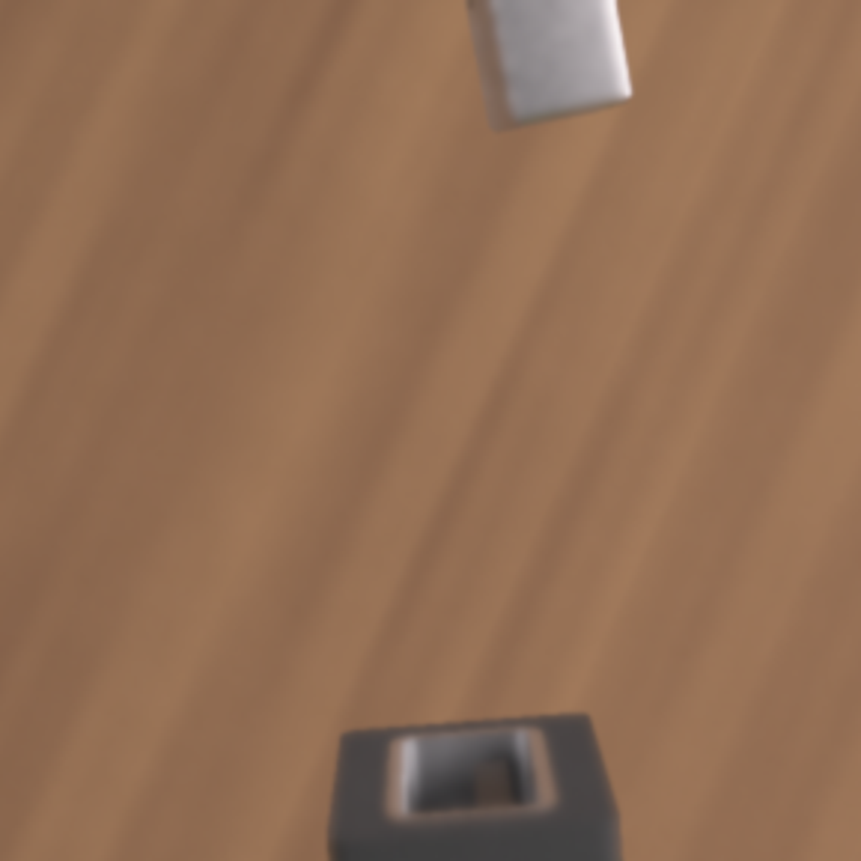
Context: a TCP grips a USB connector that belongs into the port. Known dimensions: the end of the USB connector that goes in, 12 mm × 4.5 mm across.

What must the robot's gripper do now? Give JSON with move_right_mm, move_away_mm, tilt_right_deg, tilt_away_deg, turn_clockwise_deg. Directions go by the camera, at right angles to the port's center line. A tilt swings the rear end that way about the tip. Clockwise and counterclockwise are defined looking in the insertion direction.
{"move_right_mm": -5.3, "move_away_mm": -3.6, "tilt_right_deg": 7, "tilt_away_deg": 0, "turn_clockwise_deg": 3}
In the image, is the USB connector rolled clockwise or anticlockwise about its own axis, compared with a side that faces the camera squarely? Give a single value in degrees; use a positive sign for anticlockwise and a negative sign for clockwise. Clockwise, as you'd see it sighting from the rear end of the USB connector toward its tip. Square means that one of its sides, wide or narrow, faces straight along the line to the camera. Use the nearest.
6
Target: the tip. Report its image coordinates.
(557, 118)
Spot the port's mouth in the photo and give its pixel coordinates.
(468, 771)
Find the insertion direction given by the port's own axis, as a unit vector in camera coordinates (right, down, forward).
[0.08, 0.97, 0.22]
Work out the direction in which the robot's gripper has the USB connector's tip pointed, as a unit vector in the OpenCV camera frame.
[0.19, 0.96, 0.20]
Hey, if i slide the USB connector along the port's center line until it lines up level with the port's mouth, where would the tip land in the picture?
(599, 741)
